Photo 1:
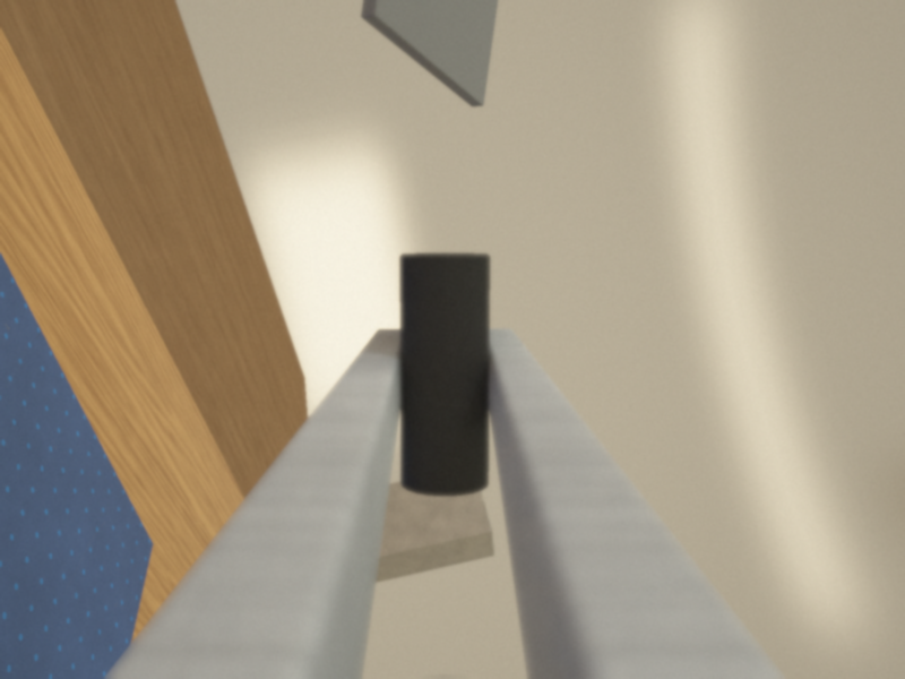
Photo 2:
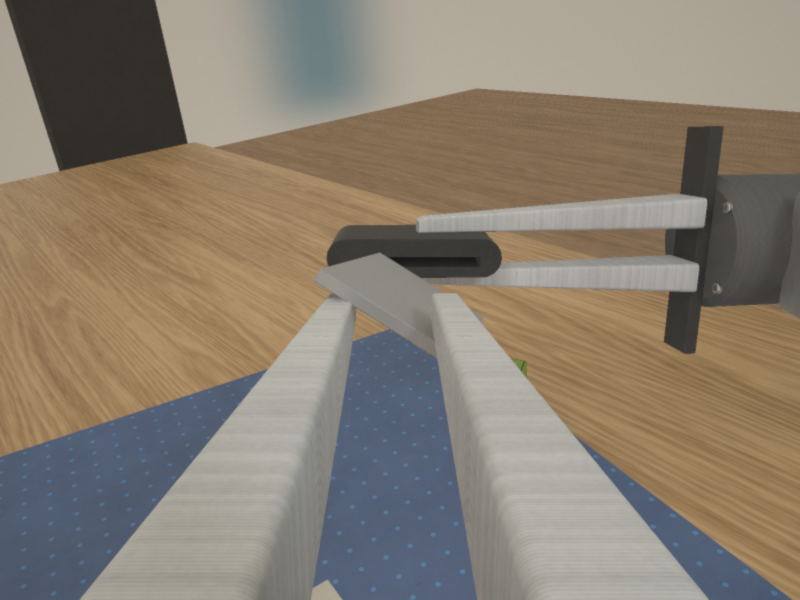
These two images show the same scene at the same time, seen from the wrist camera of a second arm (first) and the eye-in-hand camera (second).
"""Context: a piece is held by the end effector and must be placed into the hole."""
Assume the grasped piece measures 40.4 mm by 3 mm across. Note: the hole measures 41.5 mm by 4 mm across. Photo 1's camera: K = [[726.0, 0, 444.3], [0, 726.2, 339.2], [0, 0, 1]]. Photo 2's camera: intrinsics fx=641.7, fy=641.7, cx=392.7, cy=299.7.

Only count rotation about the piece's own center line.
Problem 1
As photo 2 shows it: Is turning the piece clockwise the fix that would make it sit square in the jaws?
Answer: no

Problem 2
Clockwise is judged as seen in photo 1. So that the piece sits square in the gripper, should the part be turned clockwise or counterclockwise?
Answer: clockwise

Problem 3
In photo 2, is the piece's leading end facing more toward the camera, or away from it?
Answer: away

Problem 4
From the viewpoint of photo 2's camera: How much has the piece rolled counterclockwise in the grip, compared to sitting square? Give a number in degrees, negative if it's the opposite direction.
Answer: -31

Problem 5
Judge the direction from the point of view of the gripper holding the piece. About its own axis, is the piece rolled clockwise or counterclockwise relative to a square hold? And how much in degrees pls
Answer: 31 degrees clockwise
